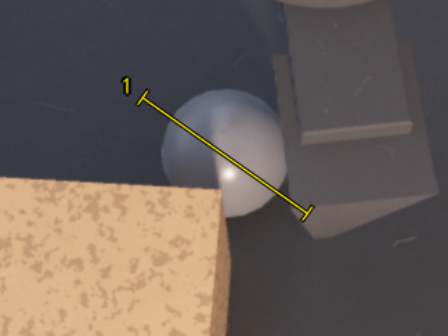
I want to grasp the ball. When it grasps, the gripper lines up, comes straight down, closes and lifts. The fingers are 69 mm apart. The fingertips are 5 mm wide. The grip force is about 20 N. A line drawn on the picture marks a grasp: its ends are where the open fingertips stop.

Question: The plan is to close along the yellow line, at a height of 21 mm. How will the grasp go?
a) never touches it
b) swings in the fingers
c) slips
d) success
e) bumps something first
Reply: d
